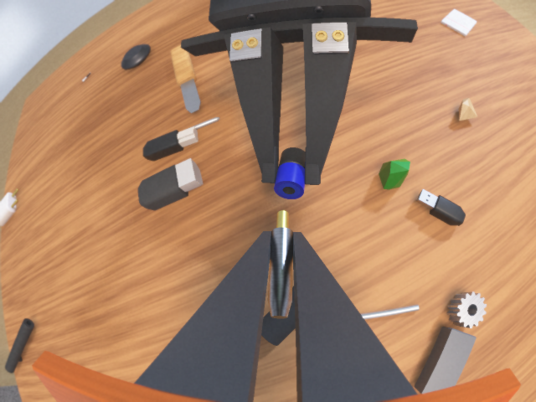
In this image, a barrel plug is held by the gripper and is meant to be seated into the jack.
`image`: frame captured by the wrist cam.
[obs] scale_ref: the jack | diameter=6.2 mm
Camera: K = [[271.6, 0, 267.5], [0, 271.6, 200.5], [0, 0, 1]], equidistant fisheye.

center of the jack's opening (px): (288,190)
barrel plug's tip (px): (282,212)
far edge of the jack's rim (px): (288,194)
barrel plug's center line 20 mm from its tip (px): (281,250)
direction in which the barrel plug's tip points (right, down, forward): [0.05, -0.82, 0.57]
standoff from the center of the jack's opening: 11.6 mm
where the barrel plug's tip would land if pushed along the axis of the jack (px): (286,193)
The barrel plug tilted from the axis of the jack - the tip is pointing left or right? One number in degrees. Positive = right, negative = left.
-8
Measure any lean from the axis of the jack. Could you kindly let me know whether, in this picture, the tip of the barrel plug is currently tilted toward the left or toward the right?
The tip is tilted toward the left.
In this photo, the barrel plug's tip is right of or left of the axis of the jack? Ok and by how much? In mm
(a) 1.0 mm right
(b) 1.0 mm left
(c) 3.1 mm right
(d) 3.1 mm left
b
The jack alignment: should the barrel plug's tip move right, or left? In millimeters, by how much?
1.0 mm right
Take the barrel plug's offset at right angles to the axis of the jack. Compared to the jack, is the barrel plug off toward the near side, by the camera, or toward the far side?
Toward the far side, 2.4 mm.
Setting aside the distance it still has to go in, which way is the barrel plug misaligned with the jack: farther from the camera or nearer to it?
Farther
